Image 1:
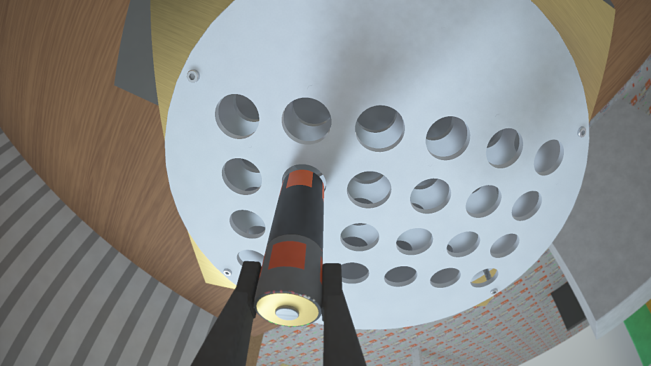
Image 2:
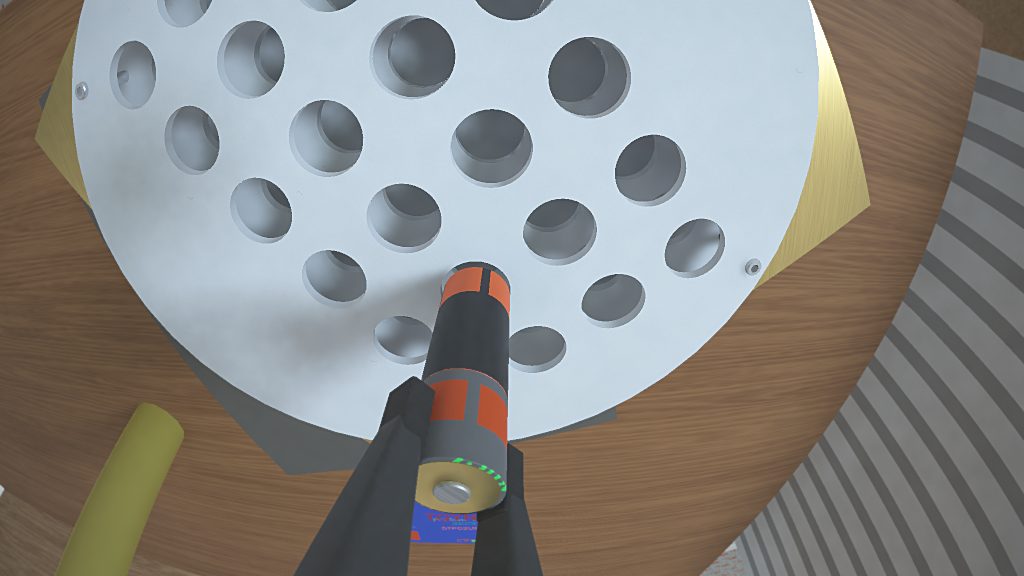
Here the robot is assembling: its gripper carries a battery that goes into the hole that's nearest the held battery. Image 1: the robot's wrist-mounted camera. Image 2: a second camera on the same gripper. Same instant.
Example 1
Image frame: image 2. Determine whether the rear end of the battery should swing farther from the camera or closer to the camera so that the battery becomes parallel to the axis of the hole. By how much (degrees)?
farther, 2 deg
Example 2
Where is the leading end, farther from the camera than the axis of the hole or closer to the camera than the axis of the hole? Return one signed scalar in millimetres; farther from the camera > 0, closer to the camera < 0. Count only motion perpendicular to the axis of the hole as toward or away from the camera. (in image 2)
-0.4
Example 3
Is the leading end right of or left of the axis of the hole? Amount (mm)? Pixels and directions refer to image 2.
right, 0.4 mm
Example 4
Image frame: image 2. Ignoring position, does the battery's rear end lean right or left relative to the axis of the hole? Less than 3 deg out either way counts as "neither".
left
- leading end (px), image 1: [303, 187]
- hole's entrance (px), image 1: [303, 183]
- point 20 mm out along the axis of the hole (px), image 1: [297, 208]
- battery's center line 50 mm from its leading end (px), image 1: [293, 263]
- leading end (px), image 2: [476, 295]
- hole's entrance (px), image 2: [475, 291]
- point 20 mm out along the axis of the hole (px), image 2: [474, 331]
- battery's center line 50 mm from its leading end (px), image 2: [460, 415]
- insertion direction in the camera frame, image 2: [-0.06, -0.55, 0.83]
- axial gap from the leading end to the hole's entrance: 2.8 mm
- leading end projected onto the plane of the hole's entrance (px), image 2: [476, 290]
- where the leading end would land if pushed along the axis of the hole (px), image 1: [303, 184]
